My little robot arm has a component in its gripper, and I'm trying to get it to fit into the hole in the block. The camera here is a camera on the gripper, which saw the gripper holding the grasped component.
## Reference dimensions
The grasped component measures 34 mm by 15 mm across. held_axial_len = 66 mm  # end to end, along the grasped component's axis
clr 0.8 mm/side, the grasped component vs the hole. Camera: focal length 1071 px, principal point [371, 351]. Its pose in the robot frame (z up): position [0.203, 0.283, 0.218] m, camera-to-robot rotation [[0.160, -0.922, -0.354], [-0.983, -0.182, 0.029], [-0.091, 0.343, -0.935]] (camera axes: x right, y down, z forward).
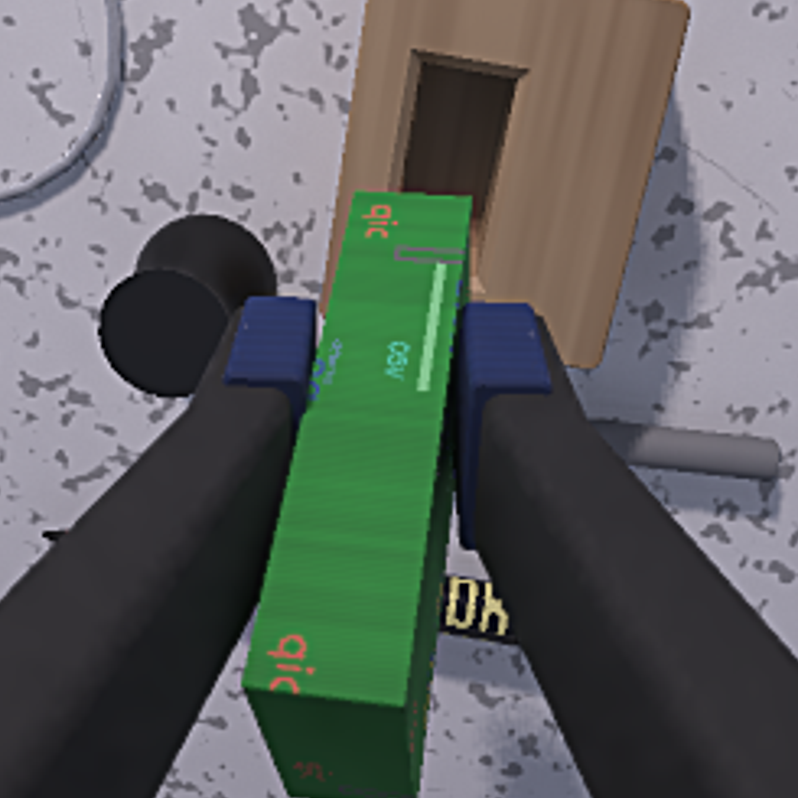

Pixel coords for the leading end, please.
[417, 282]
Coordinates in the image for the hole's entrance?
[449, 175]
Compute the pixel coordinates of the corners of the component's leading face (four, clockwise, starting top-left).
[354, 189], [471, 196], [470, 361], [371, 354]
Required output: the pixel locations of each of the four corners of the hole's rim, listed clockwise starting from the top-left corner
[420, 62], [518, 80], [477, 280], [385, 264]
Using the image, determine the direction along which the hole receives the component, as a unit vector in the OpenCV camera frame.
[0.09, -0.34, 0.93]
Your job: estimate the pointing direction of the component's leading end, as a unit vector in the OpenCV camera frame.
[0.15, -0.78, 0.61]
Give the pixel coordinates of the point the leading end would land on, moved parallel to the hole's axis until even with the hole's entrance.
[429, 215]
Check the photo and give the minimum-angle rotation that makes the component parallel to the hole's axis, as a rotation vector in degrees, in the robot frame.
[-1, 32, 0]
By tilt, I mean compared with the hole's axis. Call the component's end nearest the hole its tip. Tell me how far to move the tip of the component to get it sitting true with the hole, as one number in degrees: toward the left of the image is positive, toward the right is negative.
4°
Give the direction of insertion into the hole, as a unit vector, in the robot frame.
[0.00, 0.00, -1.00]
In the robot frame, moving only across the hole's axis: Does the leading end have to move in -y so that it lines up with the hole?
Yes
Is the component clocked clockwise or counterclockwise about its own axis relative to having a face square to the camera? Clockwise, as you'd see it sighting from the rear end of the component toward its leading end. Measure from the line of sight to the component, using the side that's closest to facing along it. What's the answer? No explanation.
Counterclockwise
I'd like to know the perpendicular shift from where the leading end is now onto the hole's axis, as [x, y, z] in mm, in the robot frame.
[7.7, -2.2, 0.0]
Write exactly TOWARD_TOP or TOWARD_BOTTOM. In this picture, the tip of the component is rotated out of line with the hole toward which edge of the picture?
TOWARD_TOP
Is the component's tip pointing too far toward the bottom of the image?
No
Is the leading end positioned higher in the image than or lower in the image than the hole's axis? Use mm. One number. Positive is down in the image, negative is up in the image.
7.2
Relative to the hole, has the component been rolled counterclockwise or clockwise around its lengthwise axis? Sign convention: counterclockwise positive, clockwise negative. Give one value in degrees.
9
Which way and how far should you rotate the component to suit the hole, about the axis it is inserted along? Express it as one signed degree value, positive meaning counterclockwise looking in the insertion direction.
-9°
